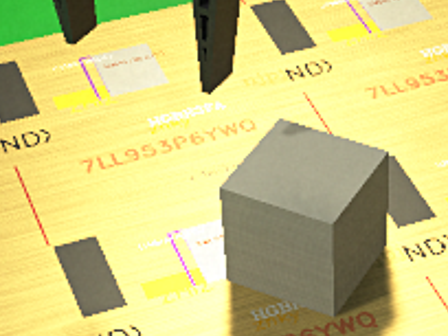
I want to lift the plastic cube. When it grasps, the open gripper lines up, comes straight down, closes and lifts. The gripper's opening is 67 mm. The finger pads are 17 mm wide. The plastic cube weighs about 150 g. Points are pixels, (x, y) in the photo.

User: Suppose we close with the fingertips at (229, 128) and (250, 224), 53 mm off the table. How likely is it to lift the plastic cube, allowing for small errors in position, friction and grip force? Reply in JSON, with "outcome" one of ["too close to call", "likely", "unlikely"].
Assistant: {"outcome": "unlikely"}
